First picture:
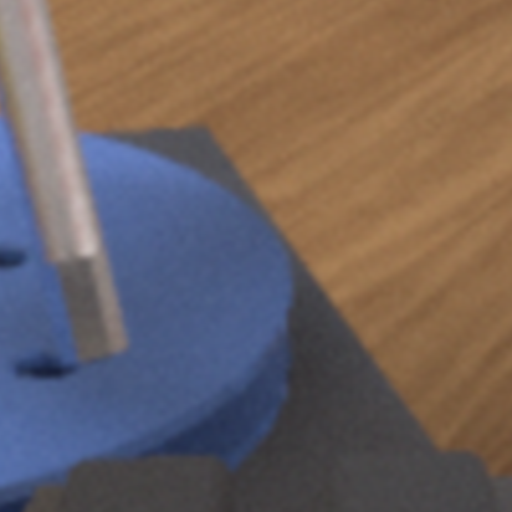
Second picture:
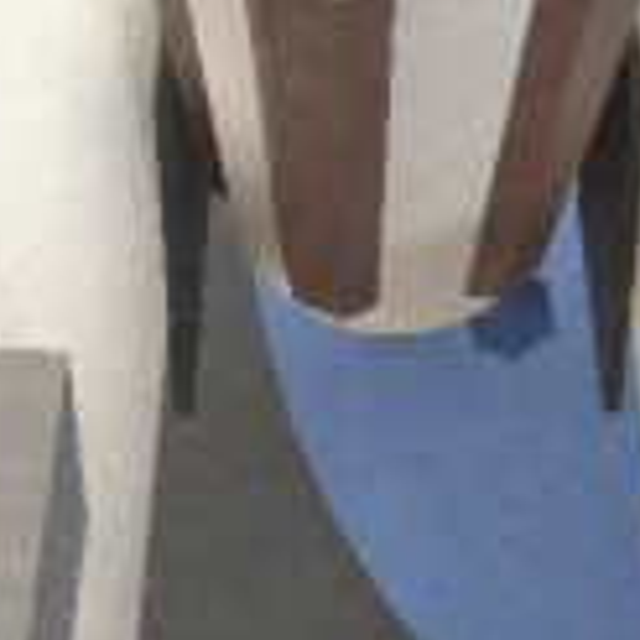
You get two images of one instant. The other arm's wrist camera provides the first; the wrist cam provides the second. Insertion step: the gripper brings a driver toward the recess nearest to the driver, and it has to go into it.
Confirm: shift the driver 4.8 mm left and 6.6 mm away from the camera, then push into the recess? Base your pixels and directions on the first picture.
No. Tilt the driver's rear end 12° right and 17° towards the camera, pivoting on its tip. Turn it 24° clockwise, as seen from its rear end. Then make that move, and slide it straight in.
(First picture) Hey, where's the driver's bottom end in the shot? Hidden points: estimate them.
(95, 359)
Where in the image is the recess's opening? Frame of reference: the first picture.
(45, 363)
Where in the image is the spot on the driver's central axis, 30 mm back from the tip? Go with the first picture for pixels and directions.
(21, 46)
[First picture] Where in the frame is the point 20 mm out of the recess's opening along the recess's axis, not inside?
(41, 168)
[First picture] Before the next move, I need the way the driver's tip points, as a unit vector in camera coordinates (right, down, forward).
[0.22, 0.96, 0.15]
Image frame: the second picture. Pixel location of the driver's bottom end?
(383, 318)
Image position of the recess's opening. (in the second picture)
(507, 312)
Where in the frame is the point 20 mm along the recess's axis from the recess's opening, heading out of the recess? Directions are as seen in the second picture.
(411, 262)
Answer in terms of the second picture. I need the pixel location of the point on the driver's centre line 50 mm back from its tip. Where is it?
(396, 130)
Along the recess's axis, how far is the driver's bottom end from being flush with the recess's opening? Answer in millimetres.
3.2 mm
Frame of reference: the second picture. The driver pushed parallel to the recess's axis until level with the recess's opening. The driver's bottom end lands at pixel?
(398, 325)
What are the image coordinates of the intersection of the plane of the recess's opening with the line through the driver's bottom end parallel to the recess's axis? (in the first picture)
(96, 390)
